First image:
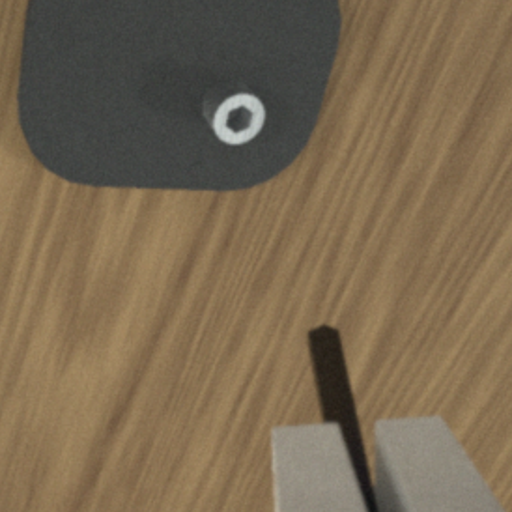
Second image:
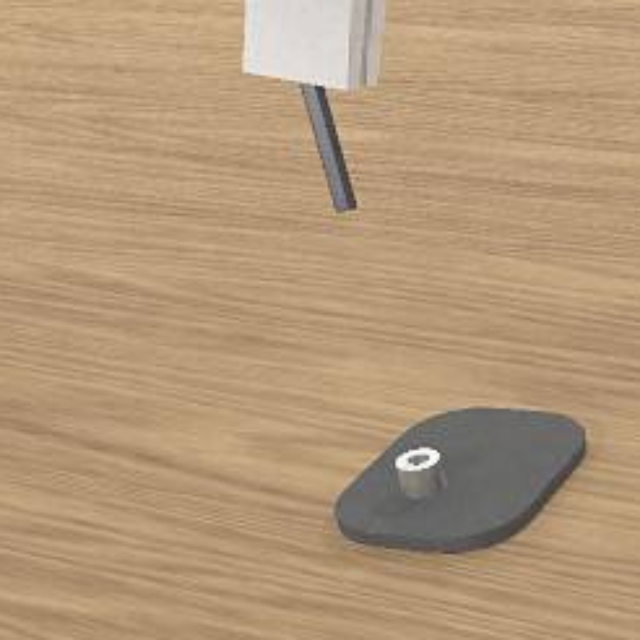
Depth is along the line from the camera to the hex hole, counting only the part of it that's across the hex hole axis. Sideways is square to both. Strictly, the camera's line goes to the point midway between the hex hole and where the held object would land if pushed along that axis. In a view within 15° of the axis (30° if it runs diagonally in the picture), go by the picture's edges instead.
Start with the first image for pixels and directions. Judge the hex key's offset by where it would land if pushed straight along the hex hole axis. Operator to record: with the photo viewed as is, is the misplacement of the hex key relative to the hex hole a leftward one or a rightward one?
Leftward

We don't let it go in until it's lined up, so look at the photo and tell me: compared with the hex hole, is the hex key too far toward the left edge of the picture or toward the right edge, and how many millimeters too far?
Toward the left edge, 7.2 mm

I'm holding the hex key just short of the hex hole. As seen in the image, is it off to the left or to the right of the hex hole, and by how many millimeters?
To the left, 7.2 mm

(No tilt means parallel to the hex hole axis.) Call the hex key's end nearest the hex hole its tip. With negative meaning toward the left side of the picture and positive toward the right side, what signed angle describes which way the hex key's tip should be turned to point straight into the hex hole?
-16°

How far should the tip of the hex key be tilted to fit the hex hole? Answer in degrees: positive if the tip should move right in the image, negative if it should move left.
-16°

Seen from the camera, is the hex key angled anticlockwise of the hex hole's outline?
Yes

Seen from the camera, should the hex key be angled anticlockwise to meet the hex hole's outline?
No

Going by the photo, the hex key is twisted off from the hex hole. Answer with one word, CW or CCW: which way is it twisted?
CCW

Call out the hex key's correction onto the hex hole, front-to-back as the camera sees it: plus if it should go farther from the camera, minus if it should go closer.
-1.0 mm
